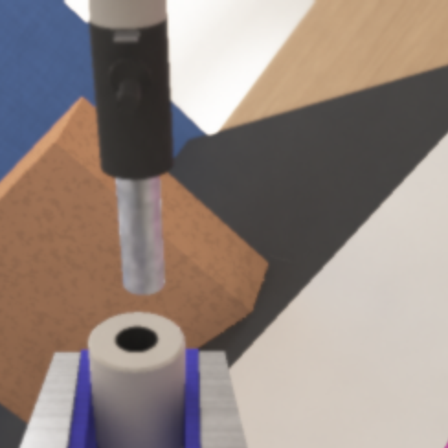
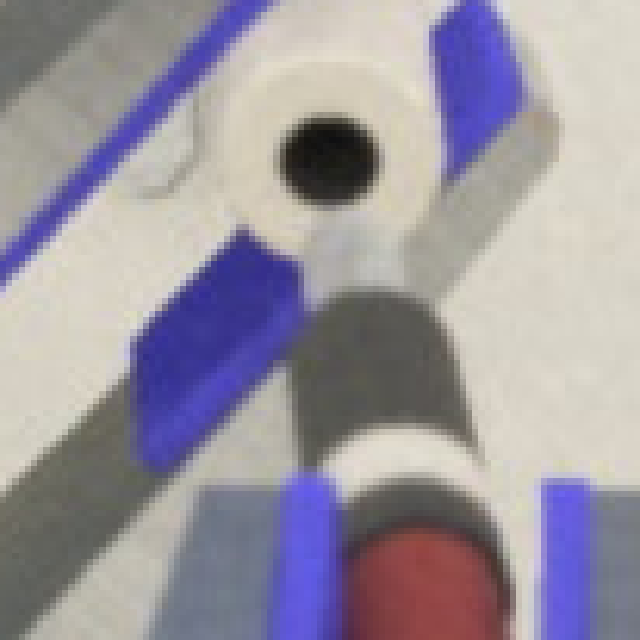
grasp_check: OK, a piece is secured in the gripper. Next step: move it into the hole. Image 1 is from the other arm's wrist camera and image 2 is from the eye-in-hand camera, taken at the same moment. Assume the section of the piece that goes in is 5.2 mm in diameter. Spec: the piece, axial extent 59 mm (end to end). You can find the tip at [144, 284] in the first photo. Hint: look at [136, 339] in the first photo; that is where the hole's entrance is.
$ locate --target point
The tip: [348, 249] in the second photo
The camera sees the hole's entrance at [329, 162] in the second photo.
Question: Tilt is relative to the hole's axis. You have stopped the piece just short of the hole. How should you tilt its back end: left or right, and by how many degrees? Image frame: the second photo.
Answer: Left, 2°
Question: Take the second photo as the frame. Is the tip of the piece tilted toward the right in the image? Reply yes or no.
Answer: no
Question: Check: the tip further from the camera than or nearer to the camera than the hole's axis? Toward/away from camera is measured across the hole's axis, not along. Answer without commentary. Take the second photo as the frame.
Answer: further
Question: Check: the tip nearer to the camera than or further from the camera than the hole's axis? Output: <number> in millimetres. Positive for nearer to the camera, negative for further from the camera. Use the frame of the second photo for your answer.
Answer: -1.2
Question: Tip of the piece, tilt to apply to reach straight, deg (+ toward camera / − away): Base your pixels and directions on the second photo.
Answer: 4°
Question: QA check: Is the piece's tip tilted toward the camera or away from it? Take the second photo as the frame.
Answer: The tip is tilted 4° away from the camera.
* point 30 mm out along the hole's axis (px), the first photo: [127, 128]
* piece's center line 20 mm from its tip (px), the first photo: [135, 133]
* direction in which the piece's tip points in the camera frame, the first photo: [0.03, 0.78, 0.62]
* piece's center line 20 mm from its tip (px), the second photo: [377, 398]
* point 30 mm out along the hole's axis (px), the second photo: [349, 417]
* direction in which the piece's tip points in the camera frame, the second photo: [-0.15, -0.50, 0.86]
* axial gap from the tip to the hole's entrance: 8.9 mm
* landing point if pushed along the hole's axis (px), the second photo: [342, 180]
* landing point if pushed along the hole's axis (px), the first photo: [146, 340]
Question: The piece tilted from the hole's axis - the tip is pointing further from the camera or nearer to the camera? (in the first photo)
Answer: nearer
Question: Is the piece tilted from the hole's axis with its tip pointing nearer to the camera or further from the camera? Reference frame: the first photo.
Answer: nearer
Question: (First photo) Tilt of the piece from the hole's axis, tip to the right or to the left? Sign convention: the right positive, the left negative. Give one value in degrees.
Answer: 1
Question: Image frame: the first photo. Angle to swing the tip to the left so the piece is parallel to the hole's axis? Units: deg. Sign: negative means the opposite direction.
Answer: 1
